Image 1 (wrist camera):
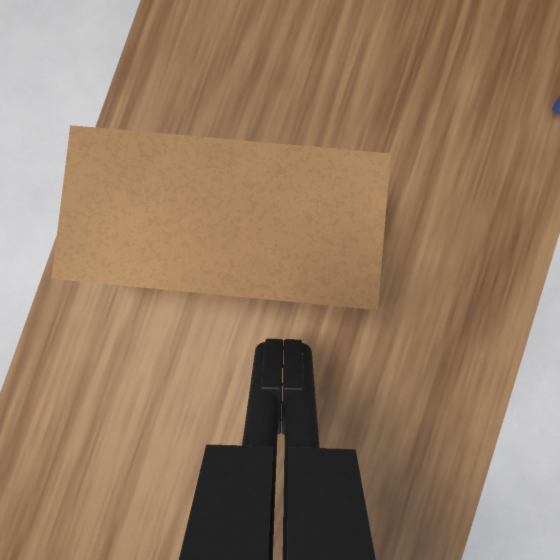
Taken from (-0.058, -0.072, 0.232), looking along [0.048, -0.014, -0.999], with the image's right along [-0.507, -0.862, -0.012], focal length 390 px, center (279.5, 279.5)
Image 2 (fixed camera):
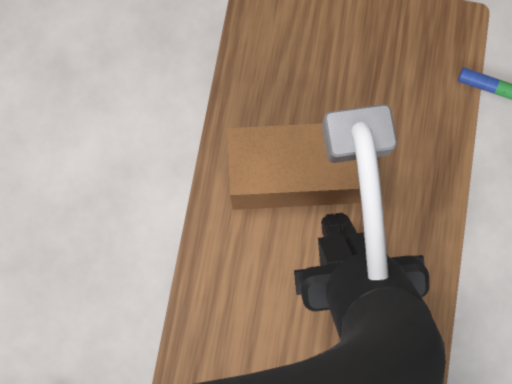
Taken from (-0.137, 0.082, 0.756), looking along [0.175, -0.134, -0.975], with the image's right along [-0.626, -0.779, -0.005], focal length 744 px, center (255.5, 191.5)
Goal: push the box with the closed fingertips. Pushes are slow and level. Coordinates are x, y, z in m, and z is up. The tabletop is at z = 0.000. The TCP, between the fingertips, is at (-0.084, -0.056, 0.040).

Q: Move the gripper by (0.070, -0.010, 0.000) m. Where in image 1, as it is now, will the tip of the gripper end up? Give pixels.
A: (228, 227)

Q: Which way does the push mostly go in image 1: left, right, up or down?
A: up

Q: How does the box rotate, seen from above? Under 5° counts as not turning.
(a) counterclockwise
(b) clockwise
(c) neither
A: c

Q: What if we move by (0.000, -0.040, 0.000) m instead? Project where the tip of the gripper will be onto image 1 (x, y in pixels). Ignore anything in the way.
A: (352, 319)

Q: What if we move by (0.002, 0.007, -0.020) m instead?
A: (270, 357)
